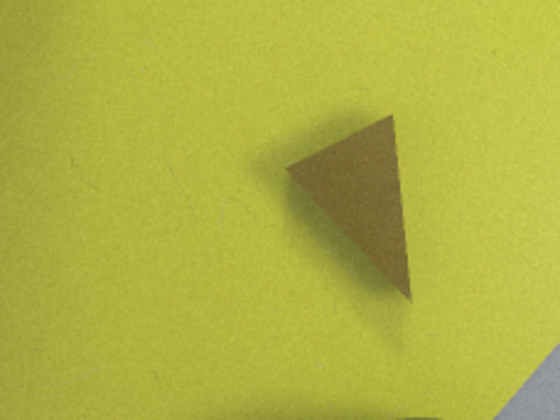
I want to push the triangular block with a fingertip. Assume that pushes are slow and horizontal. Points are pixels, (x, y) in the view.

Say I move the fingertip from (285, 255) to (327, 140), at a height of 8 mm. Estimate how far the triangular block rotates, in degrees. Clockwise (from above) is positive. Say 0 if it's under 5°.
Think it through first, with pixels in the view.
In the view, it goes mostly up.
The center of mass is at (363, 198).
The push's line passes left of the center of mass.
Pushing up, left of the center of mass, turns it clockwise.
Answer: 38
